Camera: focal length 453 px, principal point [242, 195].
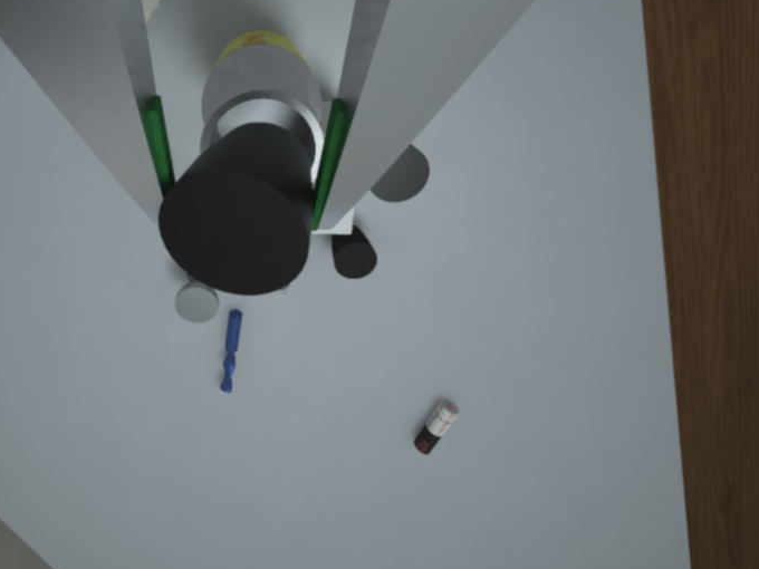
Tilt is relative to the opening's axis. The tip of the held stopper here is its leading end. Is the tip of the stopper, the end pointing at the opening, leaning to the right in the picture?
Yes
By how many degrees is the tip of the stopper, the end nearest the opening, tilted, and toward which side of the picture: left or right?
13° to the right
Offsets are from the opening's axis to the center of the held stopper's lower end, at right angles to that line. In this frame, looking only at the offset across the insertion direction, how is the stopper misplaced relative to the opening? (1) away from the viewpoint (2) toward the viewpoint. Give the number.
2
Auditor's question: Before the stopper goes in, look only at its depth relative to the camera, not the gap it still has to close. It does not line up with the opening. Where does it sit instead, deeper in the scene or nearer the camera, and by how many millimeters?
Nearer the camera, 1.5 mm
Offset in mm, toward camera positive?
1.5 mm
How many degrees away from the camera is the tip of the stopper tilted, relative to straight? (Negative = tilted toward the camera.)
-8°
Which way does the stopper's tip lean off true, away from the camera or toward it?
Toward
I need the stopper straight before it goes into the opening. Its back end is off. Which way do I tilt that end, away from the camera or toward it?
Toward the camera.
